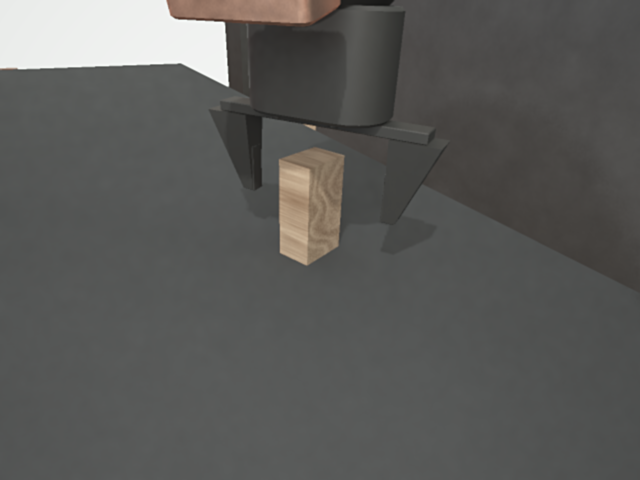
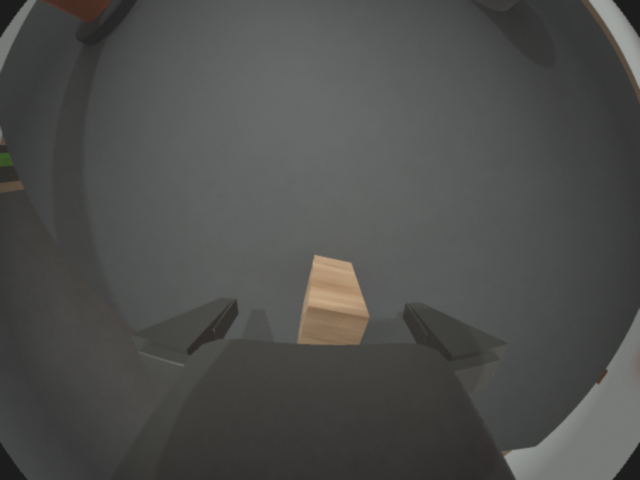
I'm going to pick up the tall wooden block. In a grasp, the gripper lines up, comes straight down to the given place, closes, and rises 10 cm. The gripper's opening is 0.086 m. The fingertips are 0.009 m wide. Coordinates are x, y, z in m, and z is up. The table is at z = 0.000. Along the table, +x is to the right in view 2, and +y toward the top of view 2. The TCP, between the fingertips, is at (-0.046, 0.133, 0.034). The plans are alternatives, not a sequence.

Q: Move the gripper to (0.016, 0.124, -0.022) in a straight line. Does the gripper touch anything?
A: Yes

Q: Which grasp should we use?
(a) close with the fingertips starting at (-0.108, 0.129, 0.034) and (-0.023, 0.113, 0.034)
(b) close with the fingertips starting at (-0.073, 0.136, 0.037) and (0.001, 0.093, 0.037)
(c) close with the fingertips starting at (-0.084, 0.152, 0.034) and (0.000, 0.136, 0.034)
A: (c)

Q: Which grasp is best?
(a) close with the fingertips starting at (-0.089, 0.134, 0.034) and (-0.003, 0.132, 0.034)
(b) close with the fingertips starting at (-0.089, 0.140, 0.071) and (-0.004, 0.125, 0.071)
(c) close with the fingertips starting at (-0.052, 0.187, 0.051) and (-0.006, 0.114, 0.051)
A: (a)
